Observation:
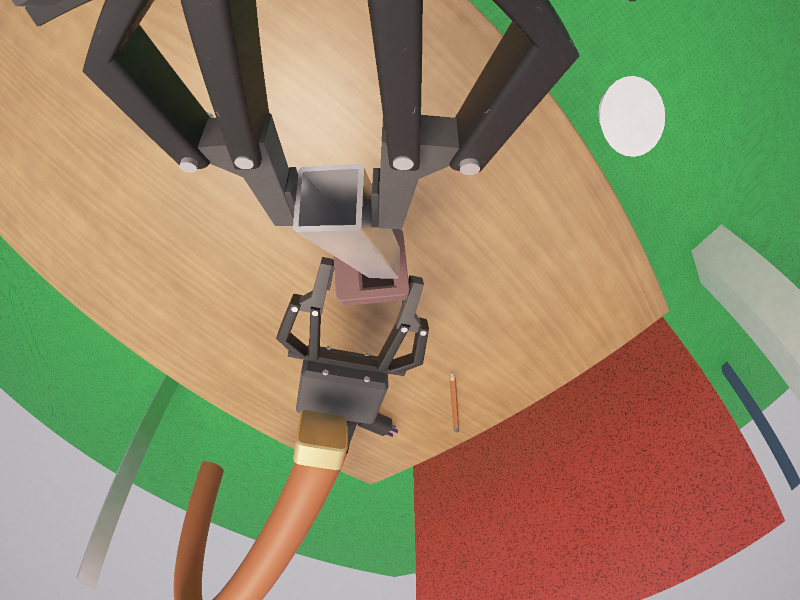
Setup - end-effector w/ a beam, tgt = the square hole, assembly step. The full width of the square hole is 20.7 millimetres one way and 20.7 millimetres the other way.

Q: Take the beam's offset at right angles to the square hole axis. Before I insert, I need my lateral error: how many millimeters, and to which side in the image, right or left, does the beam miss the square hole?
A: 5 mm, right

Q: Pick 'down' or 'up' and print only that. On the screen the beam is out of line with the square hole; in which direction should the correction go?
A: down

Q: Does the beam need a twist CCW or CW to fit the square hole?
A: It needs a 7° twist CCW.

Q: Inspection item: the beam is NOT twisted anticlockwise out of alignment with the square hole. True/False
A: True

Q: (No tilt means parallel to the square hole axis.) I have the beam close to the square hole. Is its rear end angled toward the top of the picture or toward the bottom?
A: Bottom

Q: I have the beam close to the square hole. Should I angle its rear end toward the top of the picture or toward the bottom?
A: Top

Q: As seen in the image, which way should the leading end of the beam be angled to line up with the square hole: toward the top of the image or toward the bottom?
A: bottom

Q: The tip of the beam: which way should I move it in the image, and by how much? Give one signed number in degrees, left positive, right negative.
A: 5°

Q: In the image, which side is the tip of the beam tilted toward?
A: Right

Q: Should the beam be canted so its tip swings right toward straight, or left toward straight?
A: Left
